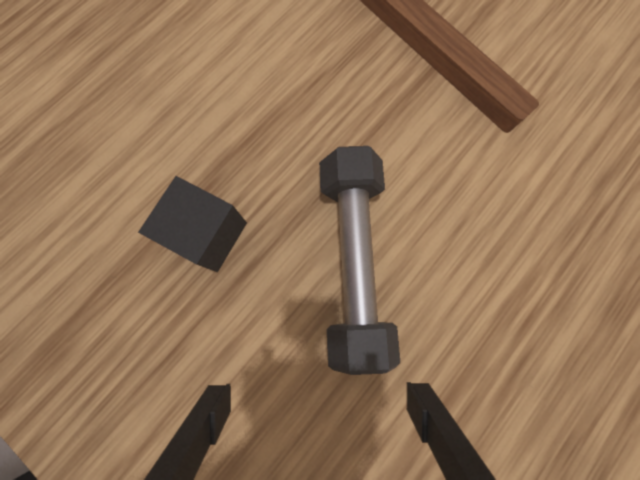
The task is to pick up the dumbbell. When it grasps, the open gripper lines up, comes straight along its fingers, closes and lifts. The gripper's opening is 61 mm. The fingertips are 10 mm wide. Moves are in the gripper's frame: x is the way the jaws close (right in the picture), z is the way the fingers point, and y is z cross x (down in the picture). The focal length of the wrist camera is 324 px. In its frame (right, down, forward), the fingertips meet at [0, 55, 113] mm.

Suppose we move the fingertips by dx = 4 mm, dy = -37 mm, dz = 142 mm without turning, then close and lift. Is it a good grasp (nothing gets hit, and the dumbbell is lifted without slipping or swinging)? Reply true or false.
false
